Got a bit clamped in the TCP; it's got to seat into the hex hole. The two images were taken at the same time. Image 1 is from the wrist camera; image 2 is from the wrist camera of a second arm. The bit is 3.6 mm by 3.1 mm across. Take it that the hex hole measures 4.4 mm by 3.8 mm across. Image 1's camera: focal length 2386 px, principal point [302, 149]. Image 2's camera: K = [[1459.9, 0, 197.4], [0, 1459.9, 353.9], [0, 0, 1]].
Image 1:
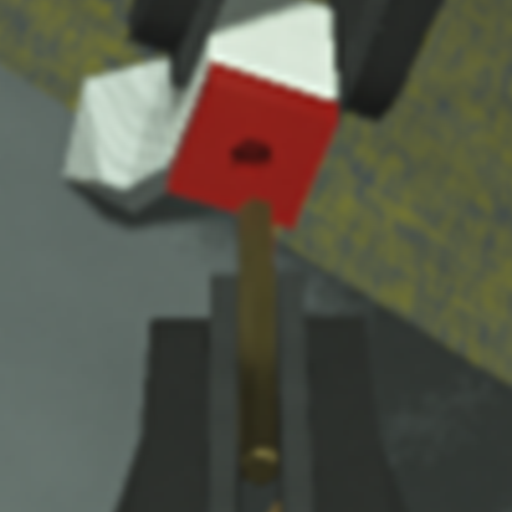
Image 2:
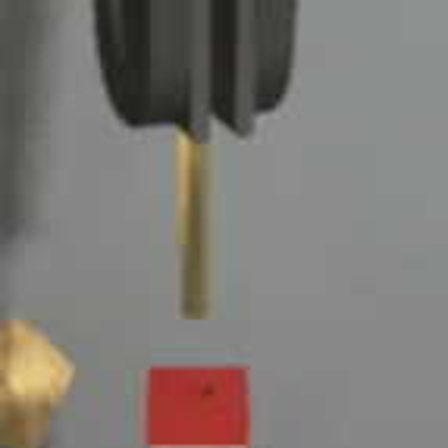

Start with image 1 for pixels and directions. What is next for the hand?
It's lined up and straight, so slide it straight in.
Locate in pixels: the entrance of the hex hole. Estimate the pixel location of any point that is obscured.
[251, 157]
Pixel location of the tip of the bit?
[255, 212]
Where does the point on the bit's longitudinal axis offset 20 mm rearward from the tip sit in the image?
[257, 324]
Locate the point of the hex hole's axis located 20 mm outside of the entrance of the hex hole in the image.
[253, 259]
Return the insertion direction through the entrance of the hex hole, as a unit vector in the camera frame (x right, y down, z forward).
[-0.02, -0.46, 0.89]
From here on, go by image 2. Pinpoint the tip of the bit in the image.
[195, 314]
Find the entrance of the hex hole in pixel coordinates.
[197, 390]
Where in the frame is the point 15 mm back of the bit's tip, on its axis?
[195, 204]
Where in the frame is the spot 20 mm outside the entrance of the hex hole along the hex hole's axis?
[197, 249]
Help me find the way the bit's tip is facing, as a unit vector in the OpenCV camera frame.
[0.00, 0.88, 0.47]
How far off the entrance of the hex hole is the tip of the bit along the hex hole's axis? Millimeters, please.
11.0 mm
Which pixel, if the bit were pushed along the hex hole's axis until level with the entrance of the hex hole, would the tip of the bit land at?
[195, 390]
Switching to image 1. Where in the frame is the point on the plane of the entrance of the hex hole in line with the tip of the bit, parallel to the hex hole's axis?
[255, 158]
